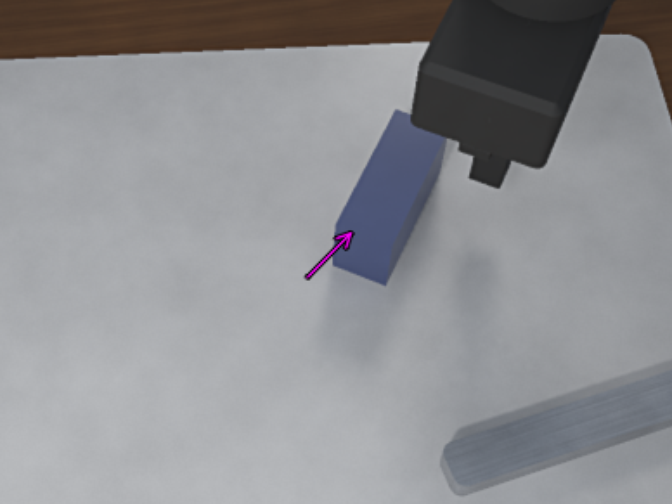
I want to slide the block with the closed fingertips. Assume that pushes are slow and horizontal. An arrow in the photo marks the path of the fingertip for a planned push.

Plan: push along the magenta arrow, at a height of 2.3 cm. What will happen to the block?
It slides along with almost no turn.
